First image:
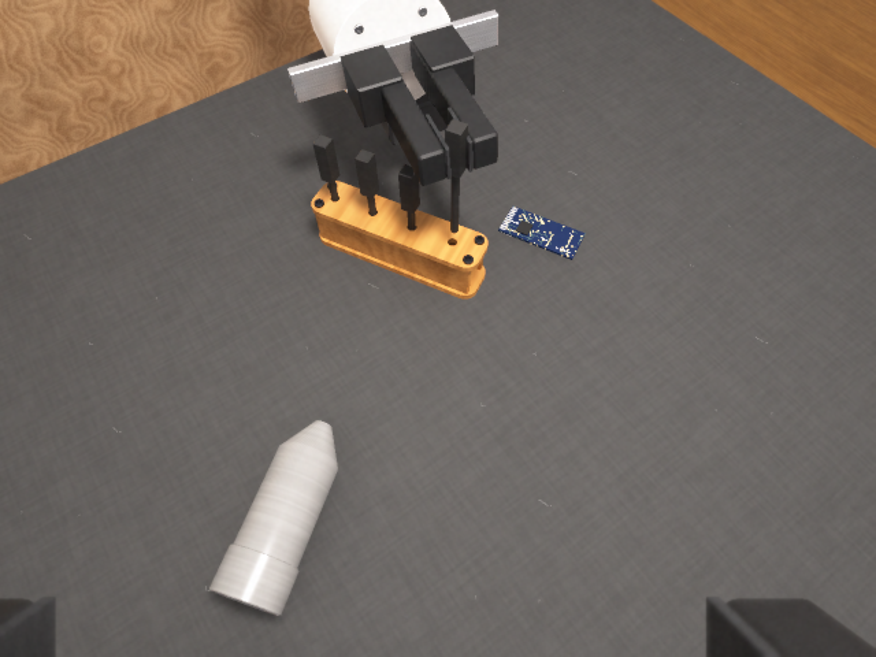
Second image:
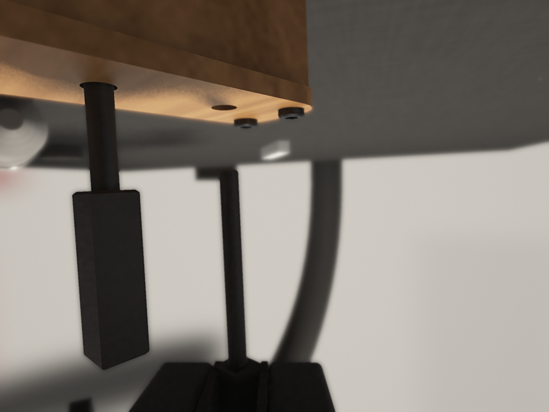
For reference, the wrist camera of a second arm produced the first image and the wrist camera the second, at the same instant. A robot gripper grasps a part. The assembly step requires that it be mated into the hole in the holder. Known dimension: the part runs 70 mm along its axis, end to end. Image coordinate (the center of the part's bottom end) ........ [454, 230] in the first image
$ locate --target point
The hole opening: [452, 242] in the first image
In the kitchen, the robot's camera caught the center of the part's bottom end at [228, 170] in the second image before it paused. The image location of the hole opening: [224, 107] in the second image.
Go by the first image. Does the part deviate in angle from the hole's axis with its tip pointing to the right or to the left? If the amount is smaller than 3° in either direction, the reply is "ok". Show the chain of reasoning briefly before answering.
Tip at [454, 230]
50 mm back along its center line: [456, 159]
If it were straight, that would be at [456, 159]
The difference has a component of 0.0 px to the right
At about 2.18 px/mm, that's 0.0 / 2.18 = 0.0 mm
Its back end leans asin(0.0 / 50) = 0° that way
=> ok
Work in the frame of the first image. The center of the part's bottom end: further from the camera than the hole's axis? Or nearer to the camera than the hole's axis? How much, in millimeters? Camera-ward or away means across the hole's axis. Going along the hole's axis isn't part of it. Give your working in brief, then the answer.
The first image: tip at [454, 230], hole at [452, 242]
The second image: tip at [228, 170], hole at [224, 107]
Let g be the gap along the axis, d the offset away from the first image's camera, and s the offset to the right in the first image
s ≈ 1.0 mm
In the first image it looks 6.1 mm out along the axis: 0.63 g + 0.78 d = 6.1
In the second image it looks 13.1 mm out along the axis: 0.98 g - 0.2 d + 0.06 s = 13.1
Solving: g = 12.8 mm, d = -2.5 mm
=> 2.5 mm nearer
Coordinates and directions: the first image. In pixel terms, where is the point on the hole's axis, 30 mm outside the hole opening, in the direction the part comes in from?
[453, 204]
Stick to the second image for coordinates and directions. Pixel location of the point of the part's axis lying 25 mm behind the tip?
[234, 284]
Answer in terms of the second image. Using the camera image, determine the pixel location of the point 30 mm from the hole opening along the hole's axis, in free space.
[231, 251]
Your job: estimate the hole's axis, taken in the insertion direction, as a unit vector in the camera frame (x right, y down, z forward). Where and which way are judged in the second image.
[-0.04, -1.00, -0.06]
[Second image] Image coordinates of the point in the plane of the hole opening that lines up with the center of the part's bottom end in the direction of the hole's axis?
[225, 110]
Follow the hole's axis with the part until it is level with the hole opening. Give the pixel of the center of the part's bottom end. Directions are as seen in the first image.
[454, 245]
